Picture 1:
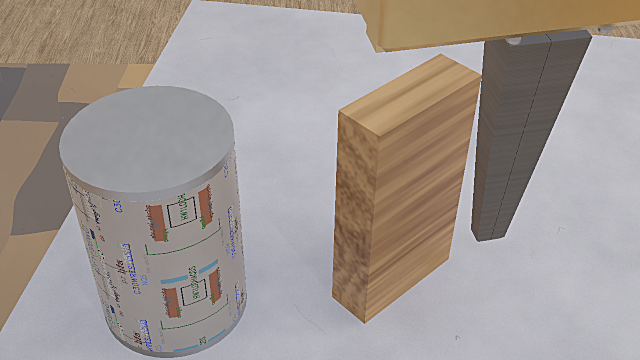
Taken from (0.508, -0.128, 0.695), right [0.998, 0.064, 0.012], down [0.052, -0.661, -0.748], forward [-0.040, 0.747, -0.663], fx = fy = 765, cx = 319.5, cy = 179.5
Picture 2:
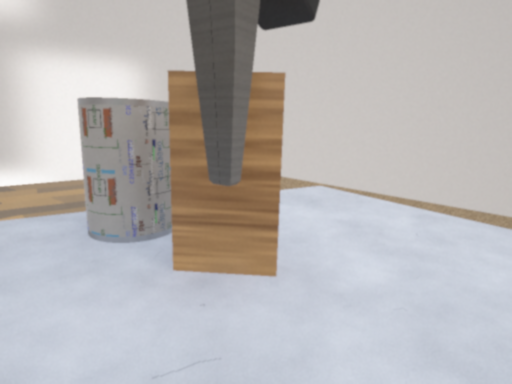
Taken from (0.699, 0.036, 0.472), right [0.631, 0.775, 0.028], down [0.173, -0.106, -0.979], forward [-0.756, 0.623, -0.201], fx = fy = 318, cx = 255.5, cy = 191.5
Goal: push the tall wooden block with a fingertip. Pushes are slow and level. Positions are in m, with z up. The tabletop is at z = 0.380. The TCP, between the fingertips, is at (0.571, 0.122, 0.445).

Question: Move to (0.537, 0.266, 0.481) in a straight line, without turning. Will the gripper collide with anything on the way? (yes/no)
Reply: yes
